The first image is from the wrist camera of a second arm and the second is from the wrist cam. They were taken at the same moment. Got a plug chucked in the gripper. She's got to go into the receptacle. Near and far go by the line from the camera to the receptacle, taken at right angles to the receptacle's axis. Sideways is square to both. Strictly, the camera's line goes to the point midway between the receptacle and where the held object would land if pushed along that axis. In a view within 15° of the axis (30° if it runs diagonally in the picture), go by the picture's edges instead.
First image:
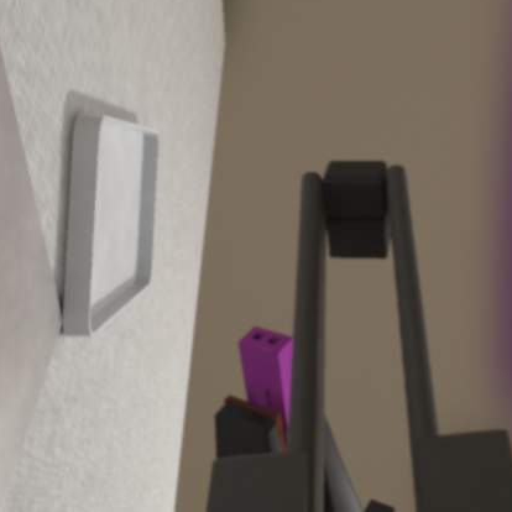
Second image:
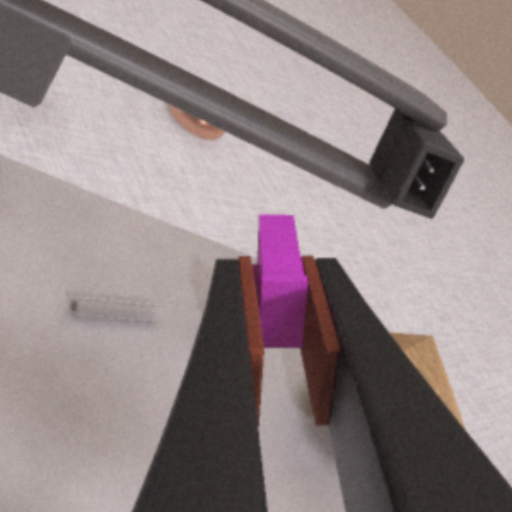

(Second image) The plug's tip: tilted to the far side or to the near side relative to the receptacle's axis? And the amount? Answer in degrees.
far side, 2°
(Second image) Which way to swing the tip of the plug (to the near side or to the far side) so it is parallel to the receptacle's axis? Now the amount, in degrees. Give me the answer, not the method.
near side, 2°
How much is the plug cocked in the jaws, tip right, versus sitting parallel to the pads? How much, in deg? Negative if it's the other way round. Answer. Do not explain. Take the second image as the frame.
3
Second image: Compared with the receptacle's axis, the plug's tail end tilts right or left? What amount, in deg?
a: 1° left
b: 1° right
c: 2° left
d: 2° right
c
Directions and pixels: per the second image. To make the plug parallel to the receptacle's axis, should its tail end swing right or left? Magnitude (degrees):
right, 2°
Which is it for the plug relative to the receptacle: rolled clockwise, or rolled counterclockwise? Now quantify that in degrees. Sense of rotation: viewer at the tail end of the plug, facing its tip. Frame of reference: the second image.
counterclockwise, 21°
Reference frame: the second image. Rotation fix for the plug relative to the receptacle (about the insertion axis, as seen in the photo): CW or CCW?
CW
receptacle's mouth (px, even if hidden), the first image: (360, 247)
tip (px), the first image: (265, 338)
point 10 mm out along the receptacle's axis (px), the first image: (363, 278)
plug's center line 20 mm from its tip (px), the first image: (274, 402)
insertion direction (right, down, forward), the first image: [-0.02, -0.87, -0.49]
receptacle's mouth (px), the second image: (429, 182)
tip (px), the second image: (274, 240)
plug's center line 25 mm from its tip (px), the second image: (282, 310)
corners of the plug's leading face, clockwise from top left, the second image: (258, 213), (293, 214), (290, 265), (256, 265)
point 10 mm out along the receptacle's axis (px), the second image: (443, 203)
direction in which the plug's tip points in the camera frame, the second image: [0.05, -0.35, 0.93]
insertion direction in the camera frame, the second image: [0.00, -0.37, 0.93]
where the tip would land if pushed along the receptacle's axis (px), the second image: (271, 222)
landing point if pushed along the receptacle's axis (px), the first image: (261, 313)
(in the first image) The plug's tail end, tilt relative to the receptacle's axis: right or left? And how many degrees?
left, 1°
